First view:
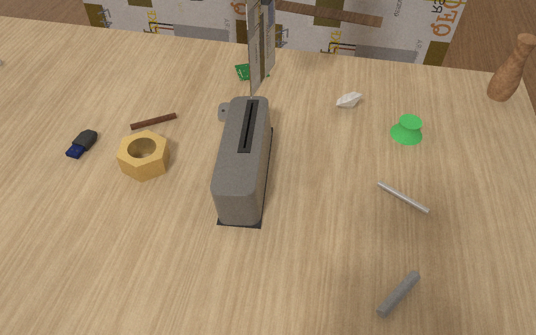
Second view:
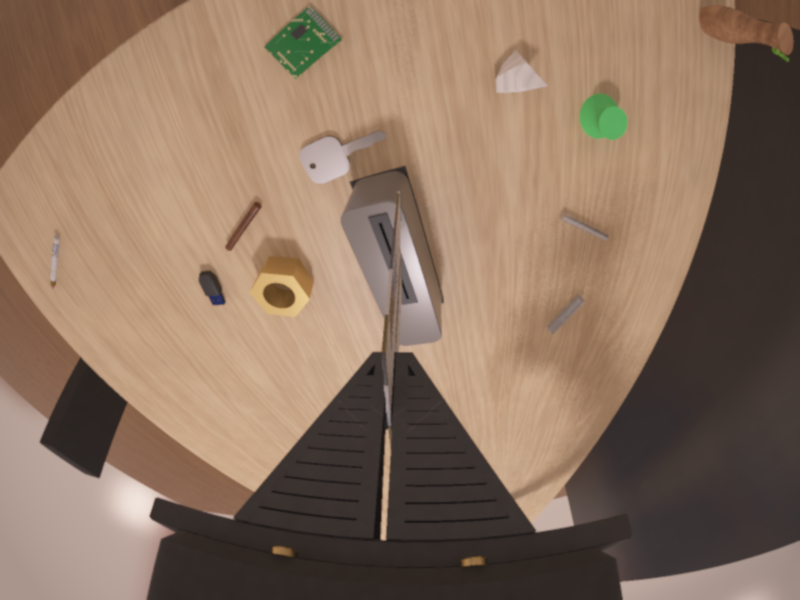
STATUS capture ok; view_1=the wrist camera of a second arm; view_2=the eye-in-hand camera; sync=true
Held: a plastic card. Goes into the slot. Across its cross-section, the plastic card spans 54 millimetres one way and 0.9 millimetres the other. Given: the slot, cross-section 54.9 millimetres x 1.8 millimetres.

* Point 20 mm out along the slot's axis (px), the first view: [245, 105]
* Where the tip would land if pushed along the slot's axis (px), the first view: [266, 103]
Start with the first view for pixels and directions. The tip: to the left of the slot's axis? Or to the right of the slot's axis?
Right
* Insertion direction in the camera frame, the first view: [0.09, 0.66, 0.75]
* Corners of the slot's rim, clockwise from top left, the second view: [378, 224], [381, 223], [409, 298], [406, 298]
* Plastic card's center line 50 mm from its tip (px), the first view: [262, 21]
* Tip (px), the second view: [399, 247]
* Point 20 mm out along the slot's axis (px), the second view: [391, 288]
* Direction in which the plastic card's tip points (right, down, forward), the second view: [0.02, -0.64, 0.77]
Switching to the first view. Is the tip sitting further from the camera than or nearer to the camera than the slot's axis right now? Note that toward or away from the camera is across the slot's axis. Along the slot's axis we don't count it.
Further
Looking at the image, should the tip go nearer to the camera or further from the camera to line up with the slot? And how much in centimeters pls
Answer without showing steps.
Nearer, 2.33 cm
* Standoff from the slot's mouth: 2.47 cm
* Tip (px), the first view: [263, 80]
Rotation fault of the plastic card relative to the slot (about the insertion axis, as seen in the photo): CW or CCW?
CW
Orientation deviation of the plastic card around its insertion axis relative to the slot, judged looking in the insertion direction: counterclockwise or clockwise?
clockwise
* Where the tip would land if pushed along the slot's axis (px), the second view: [403, 219]
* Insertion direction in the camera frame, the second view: [0.06, -0.70, 0.71]
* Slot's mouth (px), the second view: [395, 264]
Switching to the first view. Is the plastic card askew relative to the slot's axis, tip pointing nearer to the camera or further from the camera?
Nearer
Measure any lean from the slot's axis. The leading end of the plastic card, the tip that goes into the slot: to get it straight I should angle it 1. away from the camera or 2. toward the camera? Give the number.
1
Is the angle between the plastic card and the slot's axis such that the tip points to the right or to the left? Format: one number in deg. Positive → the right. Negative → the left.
-4
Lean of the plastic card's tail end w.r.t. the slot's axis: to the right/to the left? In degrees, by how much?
Right, 4°
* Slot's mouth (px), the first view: [248, 124]
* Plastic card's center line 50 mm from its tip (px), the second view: [394, 326]
